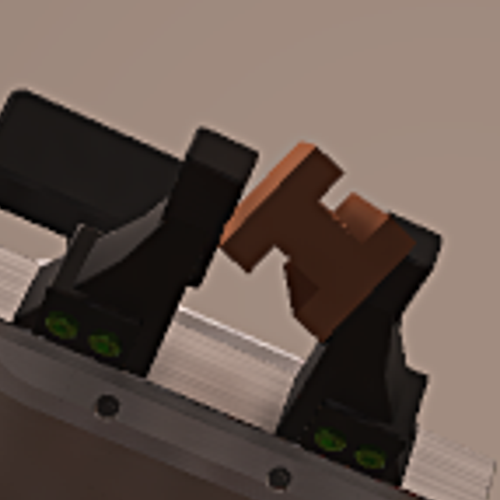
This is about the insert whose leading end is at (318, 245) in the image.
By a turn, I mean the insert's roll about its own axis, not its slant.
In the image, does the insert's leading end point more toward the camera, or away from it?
toward
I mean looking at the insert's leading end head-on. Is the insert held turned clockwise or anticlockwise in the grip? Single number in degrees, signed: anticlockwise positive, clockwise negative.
-19
